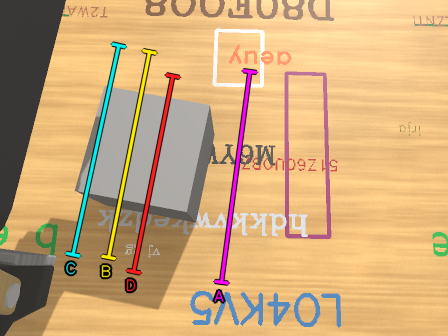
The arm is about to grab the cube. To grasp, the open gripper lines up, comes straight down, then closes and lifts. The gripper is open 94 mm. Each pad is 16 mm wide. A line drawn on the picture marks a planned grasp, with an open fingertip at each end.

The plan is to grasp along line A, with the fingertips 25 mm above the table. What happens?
The fingers miss it, and close on air.
